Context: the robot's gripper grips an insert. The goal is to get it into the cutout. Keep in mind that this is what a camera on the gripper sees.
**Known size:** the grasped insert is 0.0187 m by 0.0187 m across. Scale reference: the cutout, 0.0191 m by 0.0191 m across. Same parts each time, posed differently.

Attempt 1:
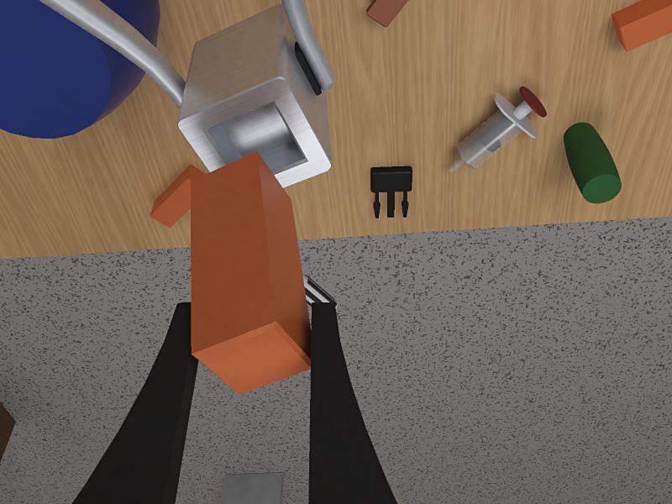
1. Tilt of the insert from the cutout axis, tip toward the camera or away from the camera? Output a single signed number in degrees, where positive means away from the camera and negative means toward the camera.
-4
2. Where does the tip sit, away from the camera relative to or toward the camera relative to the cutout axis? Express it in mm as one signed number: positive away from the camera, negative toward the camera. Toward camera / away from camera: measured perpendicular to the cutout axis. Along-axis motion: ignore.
5
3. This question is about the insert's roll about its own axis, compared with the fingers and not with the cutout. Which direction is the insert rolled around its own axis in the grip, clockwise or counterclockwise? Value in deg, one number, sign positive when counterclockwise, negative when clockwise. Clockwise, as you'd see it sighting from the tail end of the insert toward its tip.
25
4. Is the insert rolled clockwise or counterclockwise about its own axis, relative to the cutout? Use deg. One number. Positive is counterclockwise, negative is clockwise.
0
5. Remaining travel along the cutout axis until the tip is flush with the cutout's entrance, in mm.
12 mm

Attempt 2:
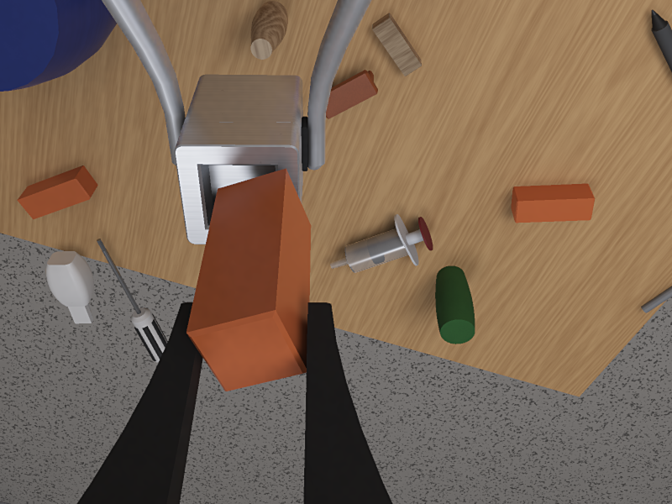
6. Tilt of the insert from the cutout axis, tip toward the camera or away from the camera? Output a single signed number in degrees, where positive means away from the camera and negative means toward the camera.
-1
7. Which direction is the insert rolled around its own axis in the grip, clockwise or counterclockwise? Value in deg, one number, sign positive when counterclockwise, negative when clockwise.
19
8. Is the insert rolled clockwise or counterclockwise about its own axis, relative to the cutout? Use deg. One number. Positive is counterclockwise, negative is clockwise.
19
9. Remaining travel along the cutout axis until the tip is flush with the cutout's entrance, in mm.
3 mm

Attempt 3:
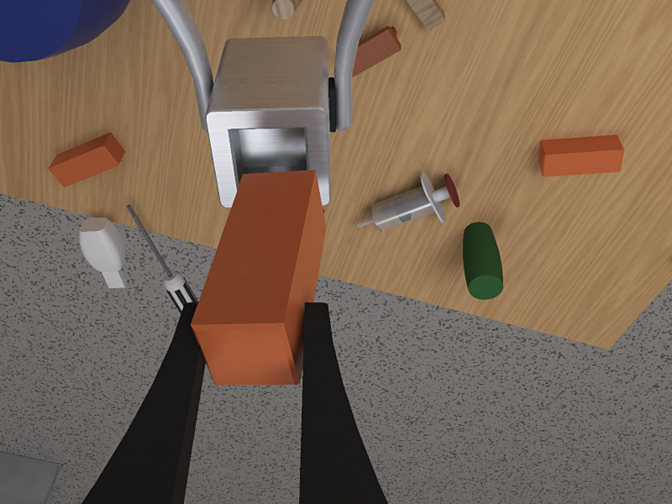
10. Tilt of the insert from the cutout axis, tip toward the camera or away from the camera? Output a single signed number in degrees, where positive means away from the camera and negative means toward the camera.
-1
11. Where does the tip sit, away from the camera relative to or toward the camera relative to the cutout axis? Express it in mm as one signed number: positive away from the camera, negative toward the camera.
3
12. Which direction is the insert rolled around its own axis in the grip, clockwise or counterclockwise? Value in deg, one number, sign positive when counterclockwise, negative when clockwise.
9
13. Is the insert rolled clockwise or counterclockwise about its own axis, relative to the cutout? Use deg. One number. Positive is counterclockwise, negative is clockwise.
6
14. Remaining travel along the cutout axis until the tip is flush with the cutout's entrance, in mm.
12 mm
